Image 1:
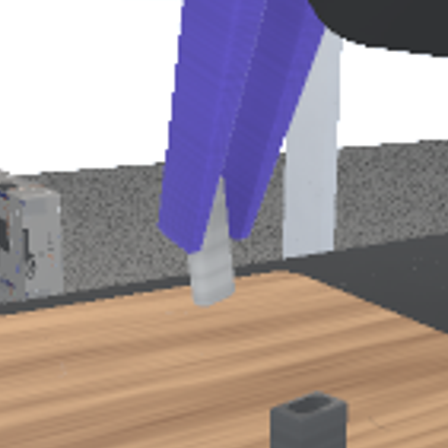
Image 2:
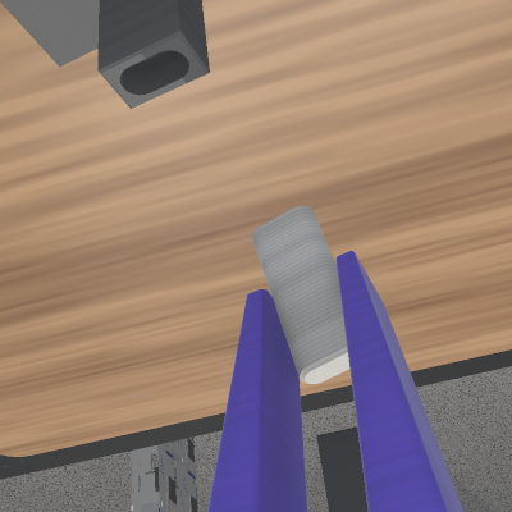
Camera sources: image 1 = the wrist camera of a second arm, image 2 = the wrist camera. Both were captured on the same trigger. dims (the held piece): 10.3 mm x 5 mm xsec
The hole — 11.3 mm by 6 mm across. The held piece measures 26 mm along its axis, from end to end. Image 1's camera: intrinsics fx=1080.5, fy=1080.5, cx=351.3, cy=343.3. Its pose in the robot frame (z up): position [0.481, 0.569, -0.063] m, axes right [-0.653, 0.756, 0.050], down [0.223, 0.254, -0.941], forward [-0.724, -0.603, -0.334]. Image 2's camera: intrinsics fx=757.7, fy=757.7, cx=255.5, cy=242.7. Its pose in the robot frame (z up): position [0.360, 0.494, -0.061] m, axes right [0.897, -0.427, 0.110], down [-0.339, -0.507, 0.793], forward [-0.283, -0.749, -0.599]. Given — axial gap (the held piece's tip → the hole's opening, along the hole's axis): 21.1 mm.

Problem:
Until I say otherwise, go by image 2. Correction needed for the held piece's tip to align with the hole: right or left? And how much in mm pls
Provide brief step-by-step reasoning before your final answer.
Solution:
Tip at (282, 223), hole at (154, 73)
Gap along the axis ≈ 21.1 mm
Pushed straight in, it lands at (265, 126)
Its miss has a component of 104.5 px right
Scale that way ≈ 6.22 px/mm
Offset = 104.5 / 6.22 = 16.8 mm
So: 16.8 mm left
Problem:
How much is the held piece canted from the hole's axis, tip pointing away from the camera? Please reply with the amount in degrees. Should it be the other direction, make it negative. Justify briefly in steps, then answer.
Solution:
If it were straight, the held piece would be seen about 52° from end-on
It's seen about 49° from end-on
Its tail end leans 52 - 49 = 3° towards the camera, so its tip points away from the camera
So: 3
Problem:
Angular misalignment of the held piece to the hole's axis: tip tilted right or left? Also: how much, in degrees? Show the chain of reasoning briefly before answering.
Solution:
Tip at (282, 223)
20 mm back along its center line: (322, 328)
If it were straight, that would be at (301, 337)
The difference has a component of 21.1 px right
At about 7.36 px/mm, that's 21.1 / 7.36 = 2.9 mm
Its tail end leans asin(2.9 / 20) = 8° that way, so its tip points left
So: 8° left
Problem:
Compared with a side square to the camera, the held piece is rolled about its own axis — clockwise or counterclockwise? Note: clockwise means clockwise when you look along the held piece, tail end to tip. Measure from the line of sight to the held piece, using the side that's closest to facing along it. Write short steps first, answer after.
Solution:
Across its tip, its midline runs from (256, 238) to (308, 209)
Square to the camera, that would run from (254, 234) to (310, 212)
So it's rolled about 12° counterclockwise
So: counterclockwise
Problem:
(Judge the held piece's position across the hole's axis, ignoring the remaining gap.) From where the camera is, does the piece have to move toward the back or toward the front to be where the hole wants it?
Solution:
front
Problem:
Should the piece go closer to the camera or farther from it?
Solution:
Closer
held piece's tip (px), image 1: (214, 298)
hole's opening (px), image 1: (309, 404)
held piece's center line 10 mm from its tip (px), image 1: (209, 254)
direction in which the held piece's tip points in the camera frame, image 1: [0.05, 0.89, 0.45]
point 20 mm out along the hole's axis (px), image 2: (158, 169)
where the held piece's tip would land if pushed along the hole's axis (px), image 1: (213, 390)
